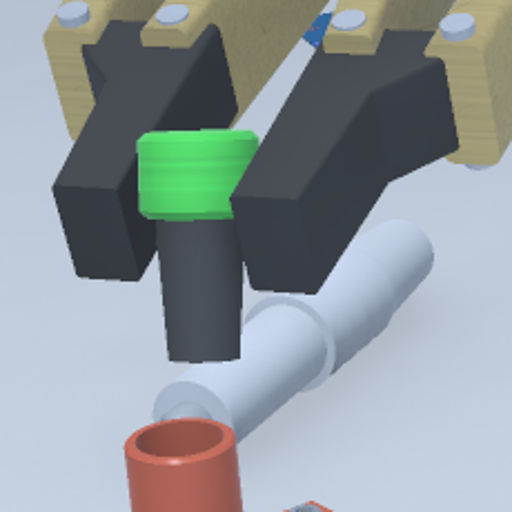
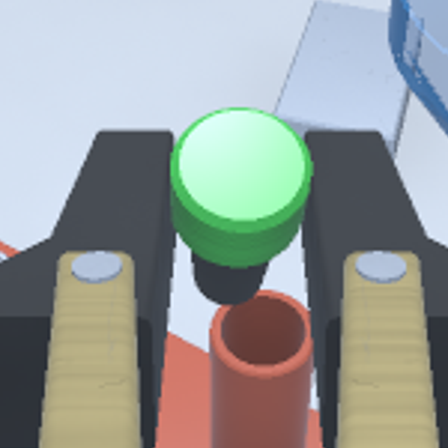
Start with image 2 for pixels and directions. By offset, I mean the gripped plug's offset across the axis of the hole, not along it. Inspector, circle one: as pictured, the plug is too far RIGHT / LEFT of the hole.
Left
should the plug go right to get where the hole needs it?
yes
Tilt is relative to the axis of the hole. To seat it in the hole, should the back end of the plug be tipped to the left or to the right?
left
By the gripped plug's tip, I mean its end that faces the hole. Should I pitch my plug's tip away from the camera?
No.
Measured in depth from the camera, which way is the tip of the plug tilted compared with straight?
Away from the camera
